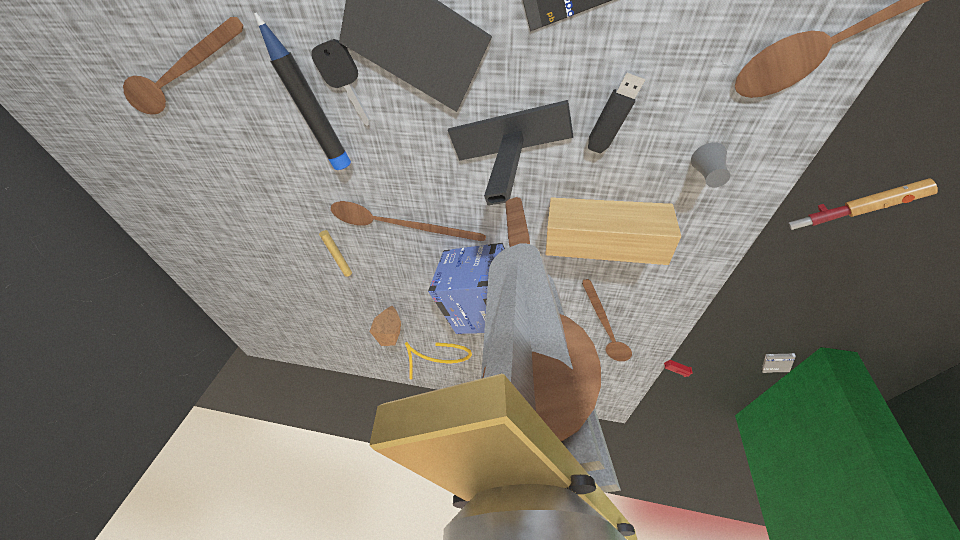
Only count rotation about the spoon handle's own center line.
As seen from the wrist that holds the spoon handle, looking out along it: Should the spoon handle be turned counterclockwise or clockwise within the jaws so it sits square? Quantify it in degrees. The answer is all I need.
counterclockwise, 8 degrees

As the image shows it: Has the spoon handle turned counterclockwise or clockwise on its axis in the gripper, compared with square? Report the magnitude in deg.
clockwise, 8 degrees
